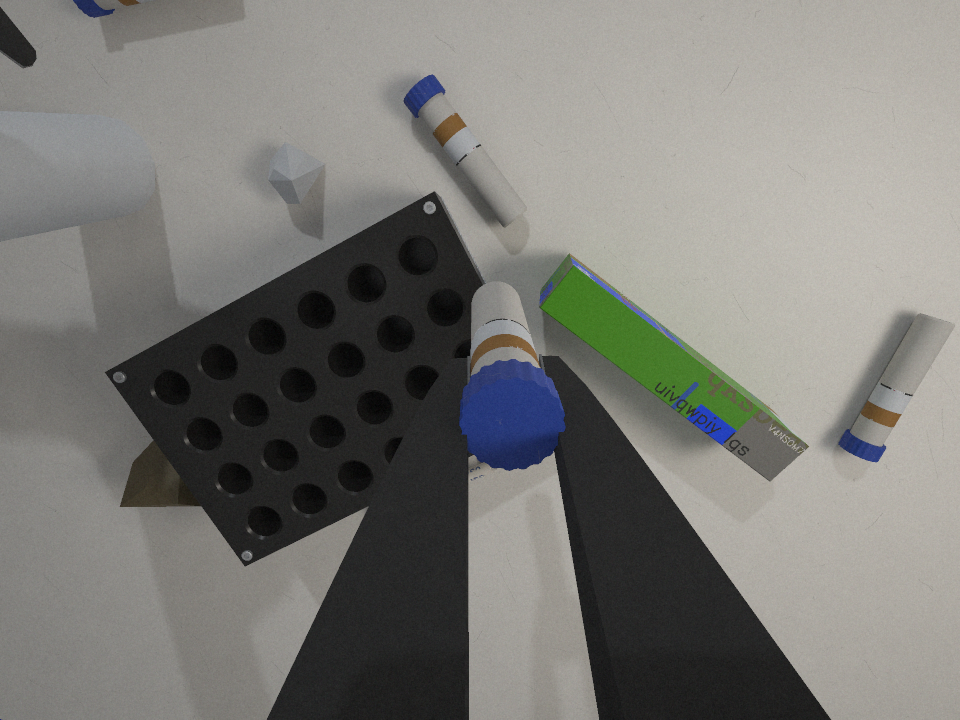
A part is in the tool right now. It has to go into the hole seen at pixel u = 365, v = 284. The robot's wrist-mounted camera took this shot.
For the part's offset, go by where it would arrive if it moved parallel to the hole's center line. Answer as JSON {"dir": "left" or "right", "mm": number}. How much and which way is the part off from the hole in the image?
{"dir": "right", "mm": 58.5}
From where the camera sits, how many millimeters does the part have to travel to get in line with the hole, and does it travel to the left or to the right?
58.5 mm, to the left
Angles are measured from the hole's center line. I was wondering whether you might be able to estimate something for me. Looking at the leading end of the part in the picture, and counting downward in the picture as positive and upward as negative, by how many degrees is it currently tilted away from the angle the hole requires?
-8.4°
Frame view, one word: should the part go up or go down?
down
